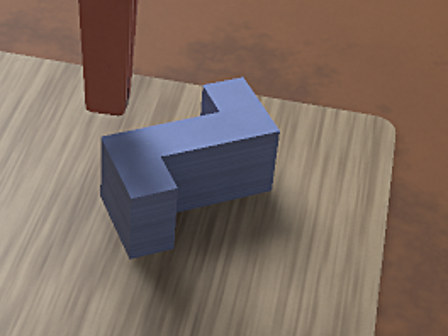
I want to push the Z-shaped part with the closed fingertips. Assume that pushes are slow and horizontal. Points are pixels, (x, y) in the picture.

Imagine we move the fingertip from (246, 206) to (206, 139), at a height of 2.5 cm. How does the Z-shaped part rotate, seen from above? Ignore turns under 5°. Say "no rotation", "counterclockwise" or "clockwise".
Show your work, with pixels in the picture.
In the picture, it goes mostly up.
The center of mass is at (188, 164). Projected to the push's height, it's at (189, 149).
The push's line passes right of the center of mass.
Pushing up, right of the center of mass, turns it counterclockwise.
Answer: counterclockwise
